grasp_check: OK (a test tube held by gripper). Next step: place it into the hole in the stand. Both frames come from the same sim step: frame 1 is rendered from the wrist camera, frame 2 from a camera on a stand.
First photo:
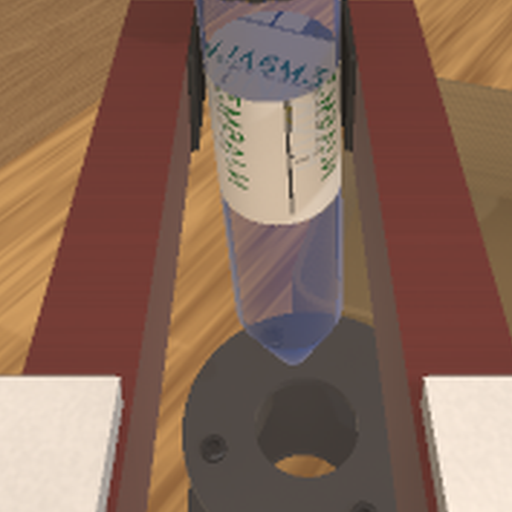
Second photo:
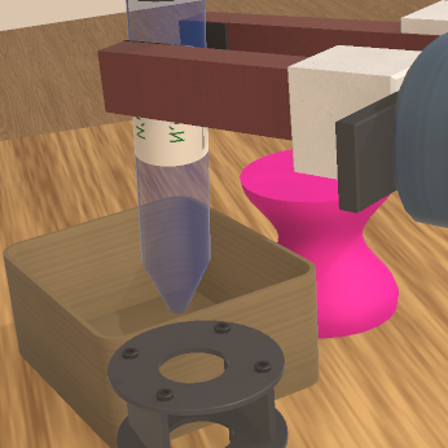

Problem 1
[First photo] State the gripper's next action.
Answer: Swing the test tube's rear end 3 deg right and 7 deg farther from the camera, pivoting on its tip. Move the test tube 3.9 mm right and 1.8 mm closer to the camera. Then guide it straight in.
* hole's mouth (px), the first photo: (306, 424)
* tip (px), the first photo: (293, 353)
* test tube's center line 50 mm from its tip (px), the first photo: (284, 229)
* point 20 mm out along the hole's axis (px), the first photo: (307, 376)
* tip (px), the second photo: (177, 308)
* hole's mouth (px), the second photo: (193, 364)
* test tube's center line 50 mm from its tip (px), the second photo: (173, 195)
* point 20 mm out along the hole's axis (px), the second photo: (189, 321)
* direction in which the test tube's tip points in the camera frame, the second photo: [0.09, 0.83, 0.54]
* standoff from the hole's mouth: 26.6 mm
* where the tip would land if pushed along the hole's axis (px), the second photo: (183, 367)
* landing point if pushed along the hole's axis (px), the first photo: (292, 417)
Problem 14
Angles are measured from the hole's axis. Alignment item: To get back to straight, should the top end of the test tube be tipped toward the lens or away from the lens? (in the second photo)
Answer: The top end should be tipped 7° away from the lens.
